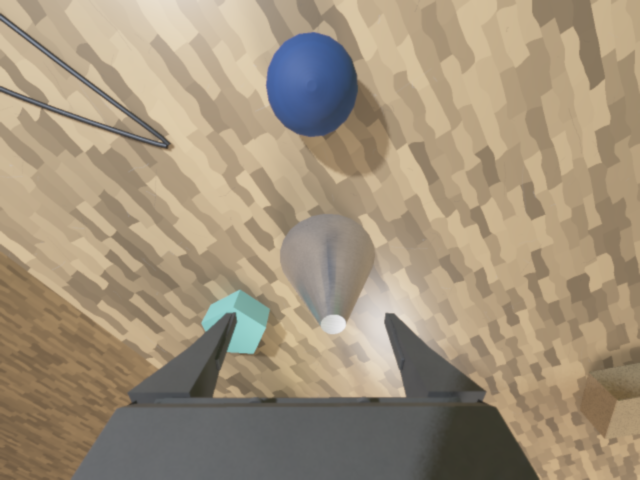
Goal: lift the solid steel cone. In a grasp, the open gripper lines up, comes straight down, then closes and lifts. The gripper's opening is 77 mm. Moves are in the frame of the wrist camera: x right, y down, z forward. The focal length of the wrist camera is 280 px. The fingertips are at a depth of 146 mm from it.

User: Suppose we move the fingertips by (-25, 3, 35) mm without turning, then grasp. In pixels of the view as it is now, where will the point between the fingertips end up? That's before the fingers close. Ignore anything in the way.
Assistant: (275, 306)

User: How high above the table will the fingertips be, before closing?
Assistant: 64 mm

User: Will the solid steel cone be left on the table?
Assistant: Yes.

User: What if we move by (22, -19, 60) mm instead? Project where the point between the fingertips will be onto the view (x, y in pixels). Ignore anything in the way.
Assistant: (343, 268)

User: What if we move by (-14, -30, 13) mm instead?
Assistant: (287, 258)

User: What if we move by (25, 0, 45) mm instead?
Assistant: (349, 298)

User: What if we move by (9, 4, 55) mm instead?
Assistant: (325, 301)
